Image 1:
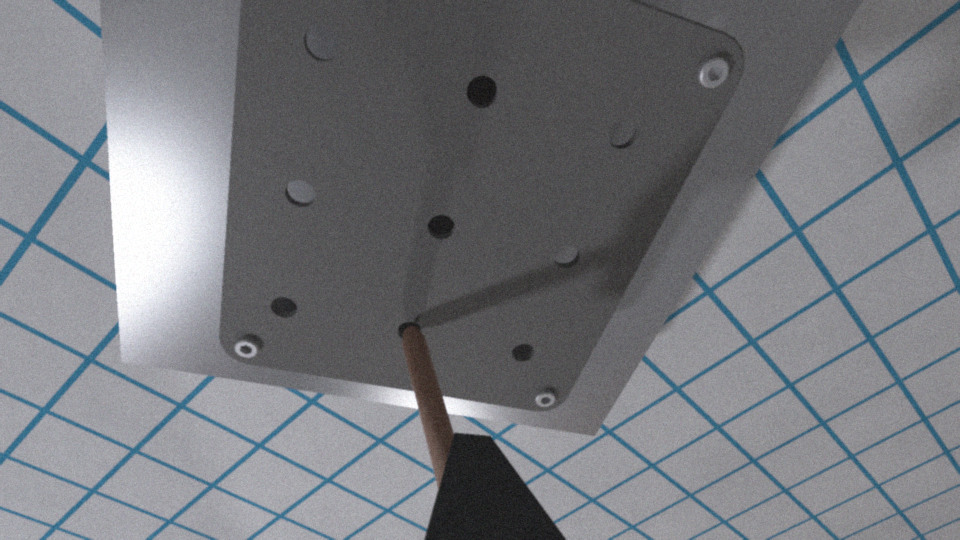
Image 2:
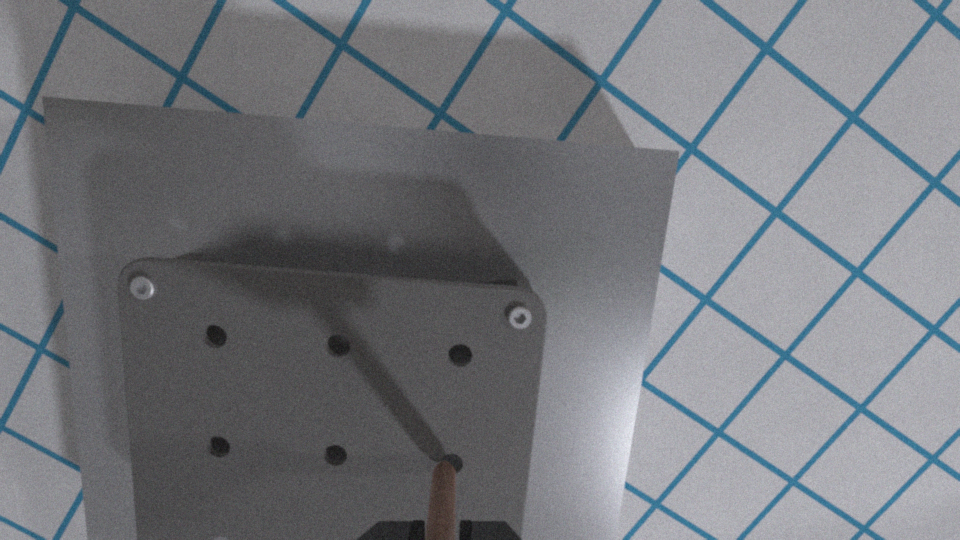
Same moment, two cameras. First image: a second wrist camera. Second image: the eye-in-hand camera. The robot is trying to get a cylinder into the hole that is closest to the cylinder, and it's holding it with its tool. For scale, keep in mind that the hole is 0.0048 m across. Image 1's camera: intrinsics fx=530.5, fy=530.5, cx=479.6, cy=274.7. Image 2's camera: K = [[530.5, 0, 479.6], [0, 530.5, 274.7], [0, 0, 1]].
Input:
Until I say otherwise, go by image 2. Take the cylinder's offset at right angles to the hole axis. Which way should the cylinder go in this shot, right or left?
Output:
It should go right.

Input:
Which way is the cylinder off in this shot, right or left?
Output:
It's off to the left.

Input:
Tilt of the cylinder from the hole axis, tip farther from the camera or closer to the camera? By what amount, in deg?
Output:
Farther, 13°

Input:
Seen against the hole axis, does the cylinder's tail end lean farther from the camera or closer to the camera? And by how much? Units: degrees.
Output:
Closer, 13°

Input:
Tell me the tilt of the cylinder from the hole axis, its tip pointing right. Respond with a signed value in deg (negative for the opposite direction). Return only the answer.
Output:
-1
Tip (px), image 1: [411, 332]
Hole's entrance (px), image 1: [409, 331]
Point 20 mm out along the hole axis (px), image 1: [405, 407]
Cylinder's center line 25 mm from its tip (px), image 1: [440, 439]
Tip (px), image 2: [444, 468]
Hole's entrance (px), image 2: [451, 464]
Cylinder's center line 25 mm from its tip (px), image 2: [440, 527]
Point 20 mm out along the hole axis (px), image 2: [445, 531]
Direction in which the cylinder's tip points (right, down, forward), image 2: [-0.05, -0.01, 1.00]
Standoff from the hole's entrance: 1.8 mm
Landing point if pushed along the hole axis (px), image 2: [445, 463]
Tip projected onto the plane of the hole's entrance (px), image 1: [411, 326]
